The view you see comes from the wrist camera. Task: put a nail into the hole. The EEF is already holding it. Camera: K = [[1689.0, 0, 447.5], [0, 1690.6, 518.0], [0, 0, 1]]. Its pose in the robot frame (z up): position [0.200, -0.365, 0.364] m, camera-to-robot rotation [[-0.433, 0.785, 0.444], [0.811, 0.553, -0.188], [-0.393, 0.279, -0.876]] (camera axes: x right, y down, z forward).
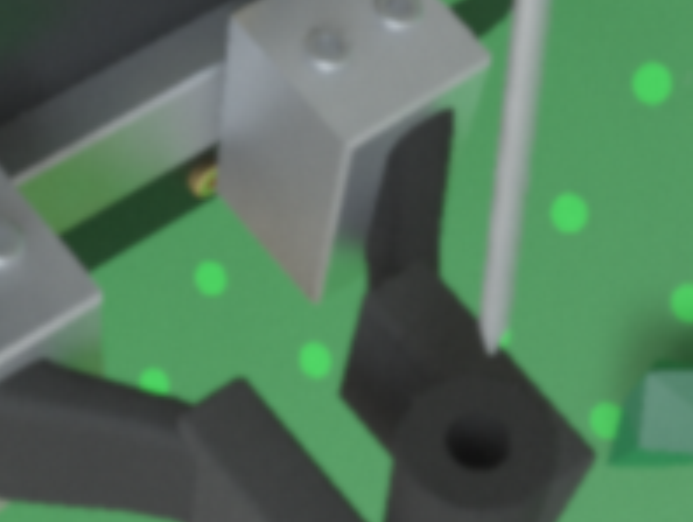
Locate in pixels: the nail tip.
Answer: x=491, y=352

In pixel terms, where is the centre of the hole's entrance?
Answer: x=478, y=441

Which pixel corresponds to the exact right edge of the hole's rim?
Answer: x=511, y=449

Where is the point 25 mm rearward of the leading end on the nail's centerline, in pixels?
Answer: x=523, y=80

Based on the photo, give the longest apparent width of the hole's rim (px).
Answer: 67 px

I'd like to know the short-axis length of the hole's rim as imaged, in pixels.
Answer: 58 px

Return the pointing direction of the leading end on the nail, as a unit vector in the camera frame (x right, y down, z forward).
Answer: [-0.06, 0.56, 0.82]

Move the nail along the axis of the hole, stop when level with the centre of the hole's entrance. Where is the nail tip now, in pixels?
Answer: x=476, y=417

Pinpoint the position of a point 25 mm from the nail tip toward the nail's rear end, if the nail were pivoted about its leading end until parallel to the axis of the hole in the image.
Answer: x=545, y=121

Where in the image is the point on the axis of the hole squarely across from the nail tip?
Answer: x=493, y=378

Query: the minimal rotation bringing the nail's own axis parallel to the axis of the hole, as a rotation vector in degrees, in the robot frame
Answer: [-4, 4, -5]

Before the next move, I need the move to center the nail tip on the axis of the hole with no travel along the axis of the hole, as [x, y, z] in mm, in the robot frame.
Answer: [1.0, 1.4, 1.3]

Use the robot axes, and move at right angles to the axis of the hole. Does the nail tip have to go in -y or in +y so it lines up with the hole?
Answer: +y

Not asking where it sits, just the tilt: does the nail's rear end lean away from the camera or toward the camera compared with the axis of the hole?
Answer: Away

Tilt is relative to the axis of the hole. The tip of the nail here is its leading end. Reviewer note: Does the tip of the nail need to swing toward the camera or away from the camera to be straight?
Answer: The tip needs to swing 7° away from the camera.

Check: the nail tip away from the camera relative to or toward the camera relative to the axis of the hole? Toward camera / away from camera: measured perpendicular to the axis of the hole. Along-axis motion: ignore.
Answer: Away

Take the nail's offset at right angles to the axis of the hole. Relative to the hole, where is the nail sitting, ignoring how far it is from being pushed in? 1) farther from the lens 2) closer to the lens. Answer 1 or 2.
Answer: 1

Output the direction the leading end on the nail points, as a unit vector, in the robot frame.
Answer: [0.83, 0.11, -0.54]
